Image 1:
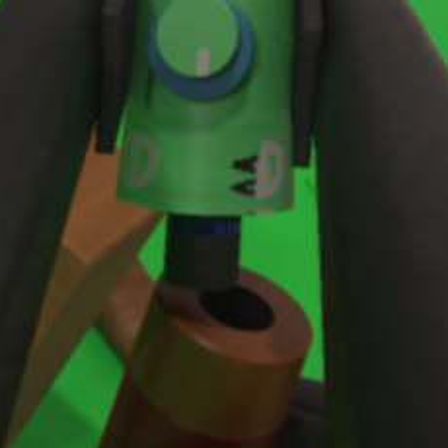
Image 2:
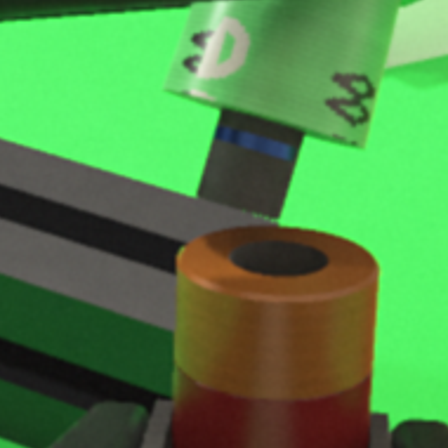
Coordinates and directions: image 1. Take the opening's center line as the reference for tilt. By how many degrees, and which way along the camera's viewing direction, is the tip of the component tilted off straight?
16.3° toward the camera
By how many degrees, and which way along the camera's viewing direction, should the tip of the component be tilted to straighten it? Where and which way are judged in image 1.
16.3° away from the camera
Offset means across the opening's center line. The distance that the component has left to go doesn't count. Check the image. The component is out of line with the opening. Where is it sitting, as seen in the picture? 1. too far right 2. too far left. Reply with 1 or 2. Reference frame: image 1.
2
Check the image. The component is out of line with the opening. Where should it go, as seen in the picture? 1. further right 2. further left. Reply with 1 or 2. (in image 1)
1
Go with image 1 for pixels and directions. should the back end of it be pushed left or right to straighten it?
right
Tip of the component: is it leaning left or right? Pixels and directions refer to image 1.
Right.
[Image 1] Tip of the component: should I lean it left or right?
Left.
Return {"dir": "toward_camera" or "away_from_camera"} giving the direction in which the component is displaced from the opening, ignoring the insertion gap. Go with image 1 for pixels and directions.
{"dir": "toward_camera"}
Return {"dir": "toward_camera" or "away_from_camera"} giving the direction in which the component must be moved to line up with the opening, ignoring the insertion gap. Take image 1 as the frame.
{"dir": "away_from_camera"}
